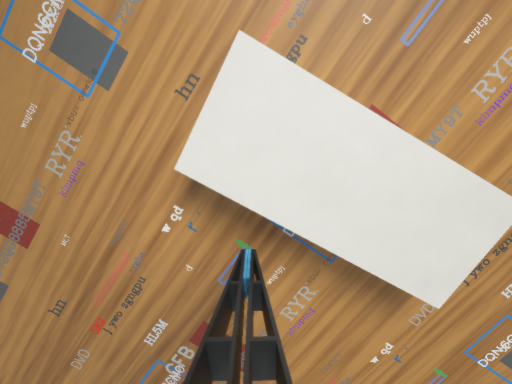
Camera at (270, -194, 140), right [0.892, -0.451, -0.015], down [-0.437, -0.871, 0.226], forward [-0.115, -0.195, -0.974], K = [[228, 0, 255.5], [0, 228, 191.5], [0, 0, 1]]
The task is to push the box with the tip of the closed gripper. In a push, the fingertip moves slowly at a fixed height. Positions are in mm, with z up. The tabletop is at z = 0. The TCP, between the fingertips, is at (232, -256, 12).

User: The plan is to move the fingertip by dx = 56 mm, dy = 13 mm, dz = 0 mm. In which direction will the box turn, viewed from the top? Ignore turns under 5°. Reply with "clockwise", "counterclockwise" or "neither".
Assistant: neither
